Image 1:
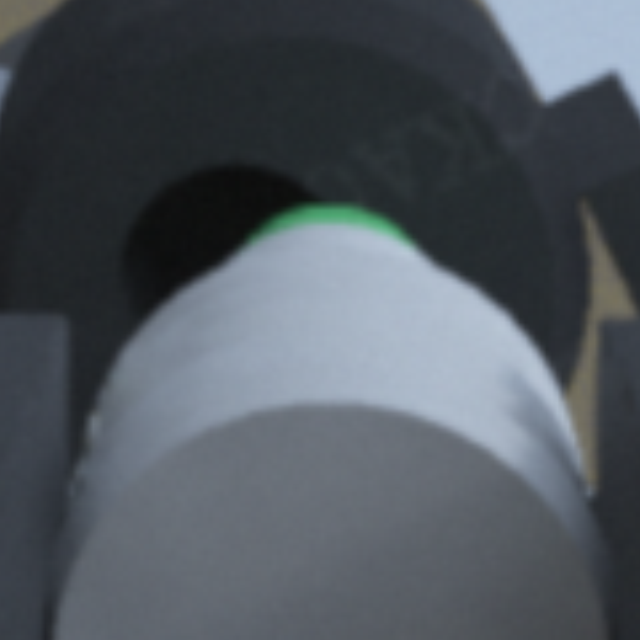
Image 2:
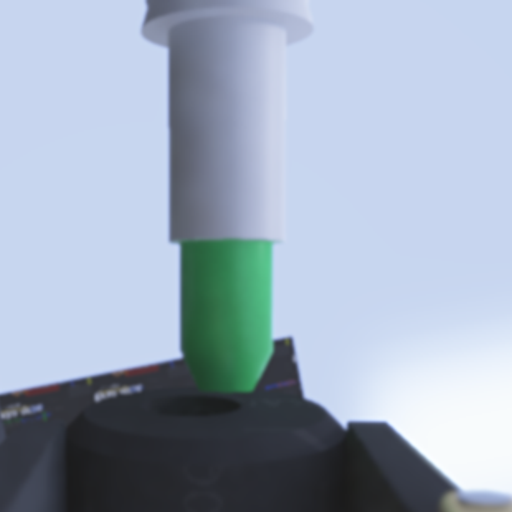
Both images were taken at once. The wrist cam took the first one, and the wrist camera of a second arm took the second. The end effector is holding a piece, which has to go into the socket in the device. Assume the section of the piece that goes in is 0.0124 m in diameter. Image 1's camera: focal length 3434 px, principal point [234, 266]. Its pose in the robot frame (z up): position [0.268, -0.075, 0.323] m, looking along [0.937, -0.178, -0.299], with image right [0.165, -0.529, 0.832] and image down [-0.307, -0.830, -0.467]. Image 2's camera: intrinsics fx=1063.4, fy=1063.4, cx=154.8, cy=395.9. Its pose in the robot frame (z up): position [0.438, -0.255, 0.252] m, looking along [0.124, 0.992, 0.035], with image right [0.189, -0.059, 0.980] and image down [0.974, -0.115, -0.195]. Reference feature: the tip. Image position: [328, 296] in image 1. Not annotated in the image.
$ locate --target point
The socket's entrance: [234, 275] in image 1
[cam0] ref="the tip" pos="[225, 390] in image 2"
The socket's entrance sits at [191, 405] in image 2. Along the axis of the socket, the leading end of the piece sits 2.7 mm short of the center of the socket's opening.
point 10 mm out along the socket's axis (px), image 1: [240, 327]
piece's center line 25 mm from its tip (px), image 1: [329, 388]
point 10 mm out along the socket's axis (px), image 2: [191, 332]
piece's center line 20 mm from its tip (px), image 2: [226, 238]
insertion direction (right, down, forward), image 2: [0.01, 0.98, 0.20]
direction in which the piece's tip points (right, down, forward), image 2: [0.00, 1.00, 0.07]
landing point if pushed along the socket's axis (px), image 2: [225, 409]
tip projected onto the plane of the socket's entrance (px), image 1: [326, 282]
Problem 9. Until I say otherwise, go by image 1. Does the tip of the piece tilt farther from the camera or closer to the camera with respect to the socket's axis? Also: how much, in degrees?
7.0 degrees farther
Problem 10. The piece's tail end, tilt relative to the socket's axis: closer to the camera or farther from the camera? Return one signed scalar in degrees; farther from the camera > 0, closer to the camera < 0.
-7.0
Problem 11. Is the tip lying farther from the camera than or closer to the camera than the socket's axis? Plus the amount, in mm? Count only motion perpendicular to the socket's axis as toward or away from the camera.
1.3 mm farther
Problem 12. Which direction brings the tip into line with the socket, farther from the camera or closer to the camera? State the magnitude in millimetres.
1.3 mm closer
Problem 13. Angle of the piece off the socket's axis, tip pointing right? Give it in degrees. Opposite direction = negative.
2.2
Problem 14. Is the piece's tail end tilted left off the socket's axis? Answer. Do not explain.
yes
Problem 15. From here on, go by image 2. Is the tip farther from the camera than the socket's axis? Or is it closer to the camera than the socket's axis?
closer
